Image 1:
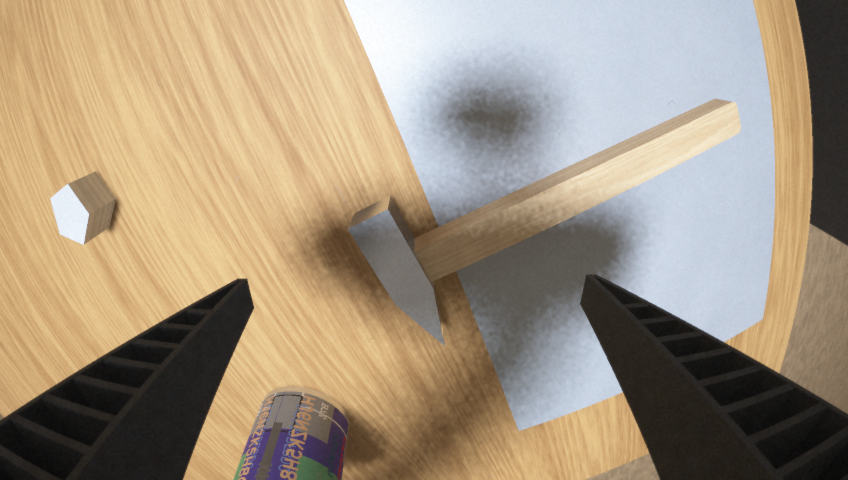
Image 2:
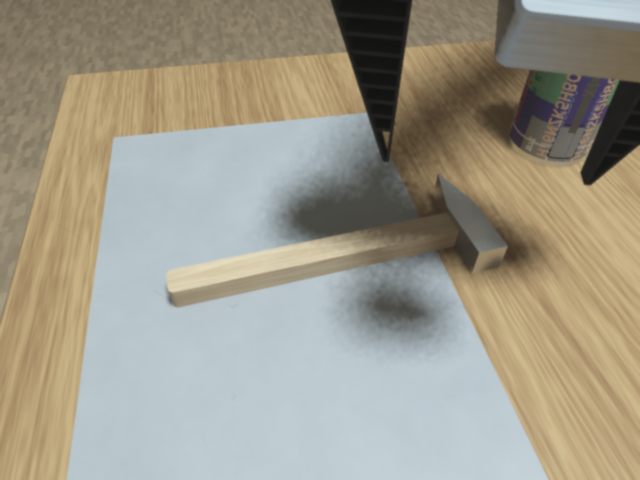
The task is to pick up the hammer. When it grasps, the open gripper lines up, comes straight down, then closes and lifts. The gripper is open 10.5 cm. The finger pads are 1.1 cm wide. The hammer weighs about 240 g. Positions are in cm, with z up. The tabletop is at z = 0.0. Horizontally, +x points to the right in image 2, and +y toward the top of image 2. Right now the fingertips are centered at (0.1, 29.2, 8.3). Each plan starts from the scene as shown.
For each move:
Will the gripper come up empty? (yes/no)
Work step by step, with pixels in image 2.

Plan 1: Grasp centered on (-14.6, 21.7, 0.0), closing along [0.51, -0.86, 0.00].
Open fingertips: (187, 298) and (260, 442)
Their height above the table: 0.0 cm
Way in: a finger hits the hammer at (174, 287).
Answer: yes

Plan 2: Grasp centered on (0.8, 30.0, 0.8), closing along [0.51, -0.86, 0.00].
Open fingertips: (415, 203) and (521, 303)
Their height above the table: 0.8 cm
Way in: clear.
The fingers overlap it by 1.3 cm from their tips.
Width at the pads: 4.7 cm
Once gripped, the pads press on it about 10° from head-on.
Weight: about 240 g
Center of mass: (446, 230), 1.3 cm horizontally from the middle of where it's gripped
The pads can hold that.
Answer: no

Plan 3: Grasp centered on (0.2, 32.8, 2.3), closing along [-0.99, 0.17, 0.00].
Open fingertips: (376, 194) and (530, 213)
Their height above the table: 2.3 cm
Way in: clear.
Between the pads: nothing. They close 0.3 cm short of it.
Answer: yes

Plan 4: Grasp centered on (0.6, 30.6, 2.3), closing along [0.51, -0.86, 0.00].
Open fingertips: (415, 182) and (524, 280)
Their height above the table: 2.3 cm
Way in: clear.
Between the pads: nothing. They close 0.3 cm short of it.
Answer: yes

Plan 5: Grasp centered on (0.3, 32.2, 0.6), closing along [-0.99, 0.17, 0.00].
Open fingertips: (376, 218) and (527, 237)
Their height above the table: 0.6 cm
Way in: clear.
The fingers overlap it by 1.4 cm from their tips.
Width at the pads: 2.9 cm
Once gripped, the pads press on it about 10° from head-on.
Weight: about 240 g
Center of mass: (446, 230), 0.9 cm horizontally from the middle of where it's gripped
The pads can hold that.
Answer: no

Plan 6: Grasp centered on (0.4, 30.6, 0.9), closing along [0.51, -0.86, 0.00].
Open fingertips: (409, 196) and (512, 294)
Their height above the table: 0.9 cm
Way in: clear.
The fingers overlap it by 1.2 cm from their tips.
Width at the pads: 4.8 cm
Once gripped, the pads press on it about 15° from head-on.
Weight: about 240 g
Center of mass: (446, 230), 1.3 cm horizontally from the middle of where it's gripped
The pads can hold that.
Answer: no

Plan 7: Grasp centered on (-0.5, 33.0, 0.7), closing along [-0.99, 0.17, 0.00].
Open fingertips: (365, 209) and (512, 228)
Their height above the table: 0.7 cm
Way in: clear.
The fingers overlap it by 1.4 cm from their tips.
Width at the pads: 2.7 cm
Once gripped, the pads press on it about 15° from head-on.
Weight: about 240 g
Center of mass: (446, 230), 1.6 cm horizontally from the middle of where it's gripped
The pads can hold that.
Answer: no

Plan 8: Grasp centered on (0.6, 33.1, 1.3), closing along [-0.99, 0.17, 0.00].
Open fingertips: (380, 202) and (530, 221)
Their height above the table: 1.3 cm
Way in: clear.
The fingers overlap it by 0.7 cm from their tips.
Width at the pads: 2.5 cm
Once gripped, the pads press on it about 5° from head-on.
Weight: about 240 g
Center of mass: (446, 230), 1.9 cm horizontally from the middle of where it's gripped
The pads can hold that.
Answer: no
